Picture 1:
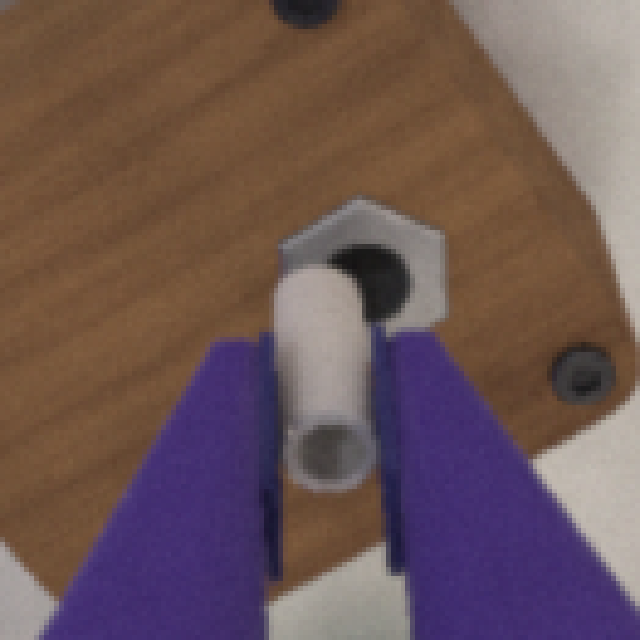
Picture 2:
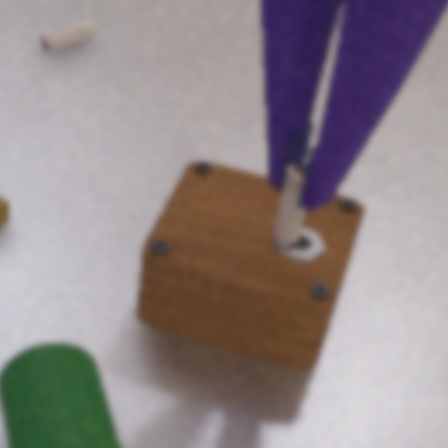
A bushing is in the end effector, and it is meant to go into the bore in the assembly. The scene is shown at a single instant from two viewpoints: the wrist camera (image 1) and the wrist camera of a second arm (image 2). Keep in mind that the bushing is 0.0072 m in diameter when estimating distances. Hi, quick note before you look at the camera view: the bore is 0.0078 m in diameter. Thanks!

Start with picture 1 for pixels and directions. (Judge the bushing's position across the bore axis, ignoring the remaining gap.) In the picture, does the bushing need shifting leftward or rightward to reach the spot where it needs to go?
It needs shifting rightward.
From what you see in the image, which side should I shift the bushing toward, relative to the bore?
The right
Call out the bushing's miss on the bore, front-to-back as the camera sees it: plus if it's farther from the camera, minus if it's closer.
+1 mm
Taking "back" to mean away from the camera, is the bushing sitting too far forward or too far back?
too far back
